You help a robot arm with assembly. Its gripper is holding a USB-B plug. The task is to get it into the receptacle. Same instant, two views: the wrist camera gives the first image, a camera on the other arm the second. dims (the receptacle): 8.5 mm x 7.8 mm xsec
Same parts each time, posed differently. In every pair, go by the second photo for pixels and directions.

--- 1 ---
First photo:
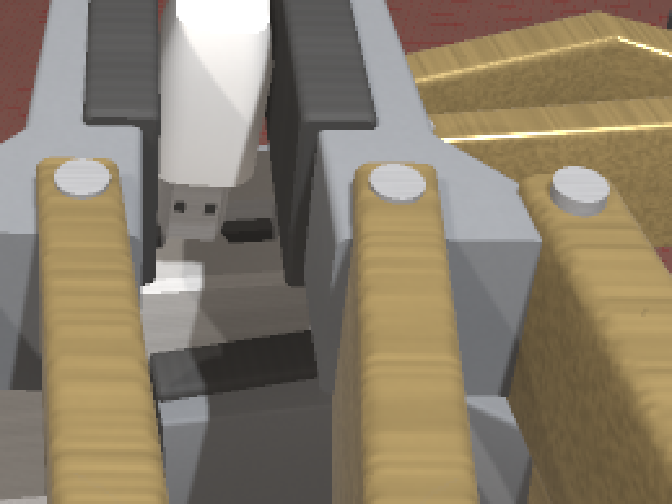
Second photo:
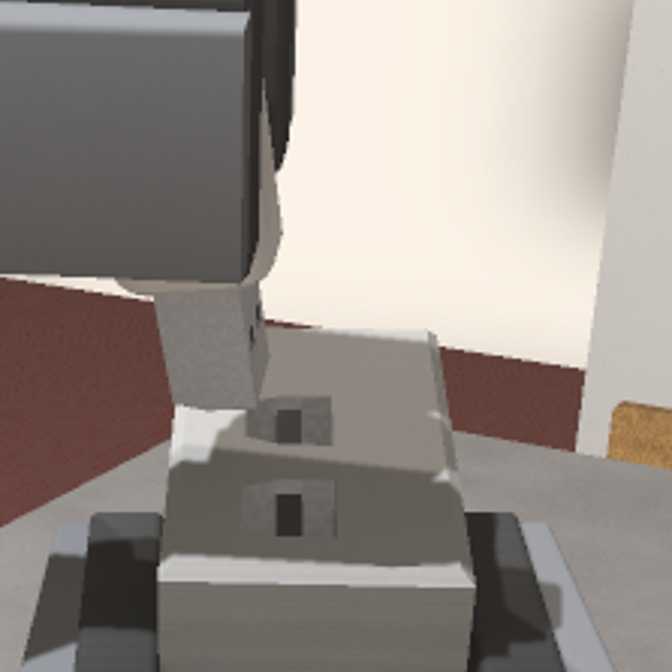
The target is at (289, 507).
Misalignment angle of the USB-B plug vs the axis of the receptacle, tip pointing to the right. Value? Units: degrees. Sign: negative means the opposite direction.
8
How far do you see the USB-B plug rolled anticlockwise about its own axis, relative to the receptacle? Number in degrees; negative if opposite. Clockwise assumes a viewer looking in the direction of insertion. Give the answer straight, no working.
-8
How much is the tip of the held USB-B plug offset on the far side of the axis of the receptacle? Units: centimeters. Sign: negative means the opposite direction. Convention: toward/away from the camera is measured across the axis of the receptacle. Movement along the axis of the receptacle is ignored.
0.85
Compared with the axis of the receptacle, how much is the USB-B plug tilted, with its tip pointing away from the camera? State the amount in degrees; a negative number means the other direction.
2
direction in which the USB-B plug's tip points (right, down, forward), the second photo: [0.15, 0.78, 0.61]

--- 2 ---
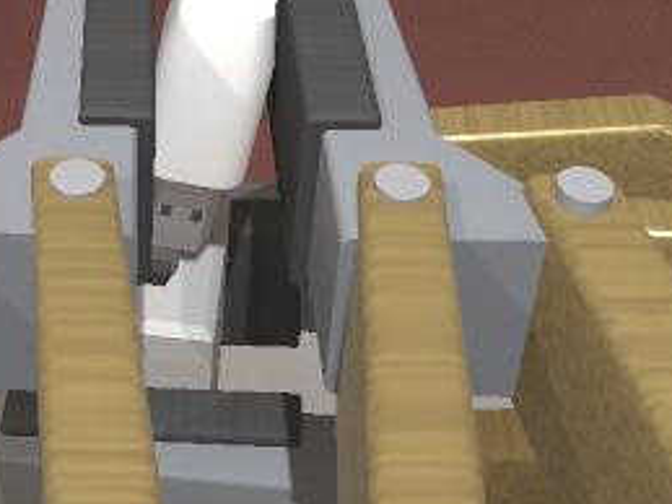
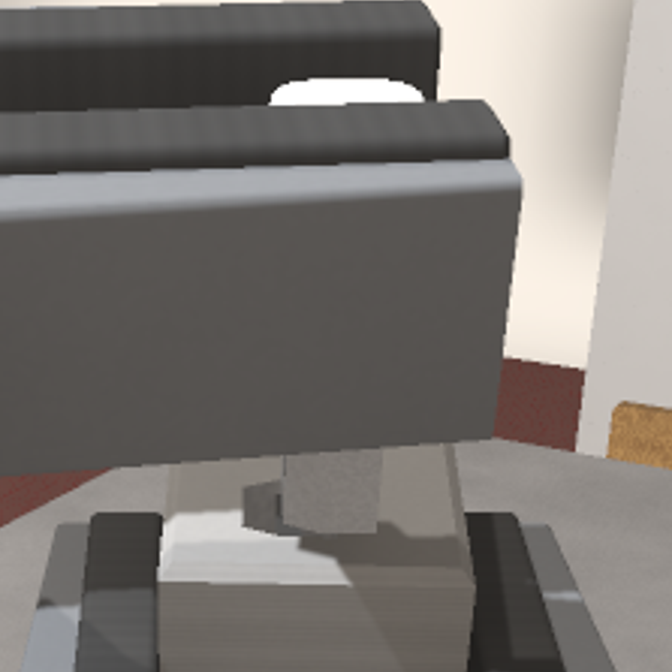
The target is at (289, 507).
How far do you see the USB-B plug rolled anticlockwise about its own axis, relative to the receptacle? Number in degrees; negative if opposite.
2
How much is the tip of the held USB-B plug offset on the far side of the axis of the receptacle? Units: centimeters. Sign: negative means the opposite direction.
-0.32
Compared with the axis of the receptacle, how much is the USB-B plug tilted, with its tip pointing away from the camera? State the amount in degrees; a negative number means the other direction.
8
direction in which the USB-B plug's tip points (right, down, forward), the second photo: [0.01, 0.72, 0.70]
